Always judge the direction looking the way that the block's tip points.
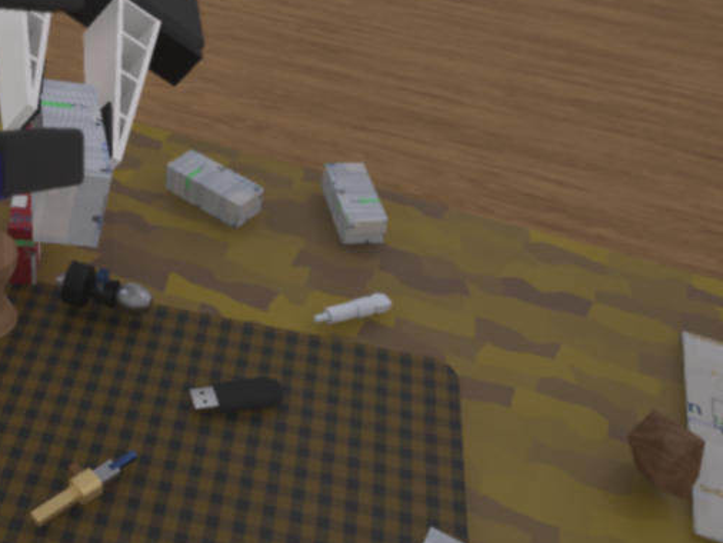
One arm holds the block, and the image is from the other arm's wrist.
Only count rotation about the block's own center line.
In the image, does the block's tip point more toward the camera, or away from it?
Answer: Toward

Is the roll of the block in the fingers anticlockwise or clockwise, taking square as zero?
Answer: Clockwise
